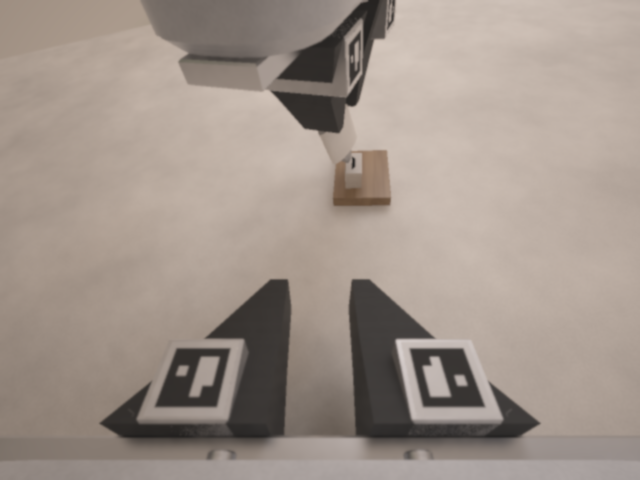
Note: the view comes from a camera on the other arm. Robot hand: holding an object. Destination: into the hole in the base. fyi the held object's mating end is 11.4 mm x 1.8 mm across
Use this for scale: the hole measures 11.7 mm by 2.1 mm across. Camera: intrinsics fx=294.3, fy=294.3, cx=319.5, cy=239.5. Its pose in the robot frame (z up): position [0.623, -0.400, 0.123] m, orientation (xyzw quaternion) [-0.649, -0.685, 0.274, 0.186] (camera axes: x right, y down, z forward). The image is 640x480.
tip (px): (349, 160)
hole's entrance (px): (353, 162)
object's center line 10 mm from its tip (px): (344, 147)
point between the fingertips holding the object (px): (333, 115)
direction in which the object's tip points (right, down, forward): [0.36, 0.48, 0.80]
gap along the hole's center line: 1.7 mm
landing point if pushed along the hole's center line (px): (349, 162)
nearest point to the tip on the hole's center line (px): (353, 160)

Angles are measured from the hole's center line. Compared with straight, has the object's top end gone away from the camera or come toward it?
Toward

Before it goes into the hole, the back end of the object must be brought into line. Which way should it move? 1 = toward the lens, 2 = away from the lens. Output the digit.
2

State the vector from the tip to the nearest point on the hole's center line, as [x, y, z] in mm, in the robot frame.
[0.1, 2.2, 0.0]

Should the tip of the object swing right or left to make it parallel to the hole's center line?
left

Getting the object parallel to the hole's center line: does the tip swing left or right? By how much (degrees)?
15° left

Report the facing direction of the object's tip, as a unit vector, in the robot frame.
[-0.14, 0.25, -0.96]

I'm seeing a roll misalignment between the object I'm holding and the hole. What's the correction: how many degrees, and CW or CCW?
31° CCW

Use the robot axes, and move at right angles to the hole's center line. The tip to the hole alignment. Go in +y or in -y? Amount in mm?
2.2 mm +y
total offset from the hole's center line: 2.2 mm
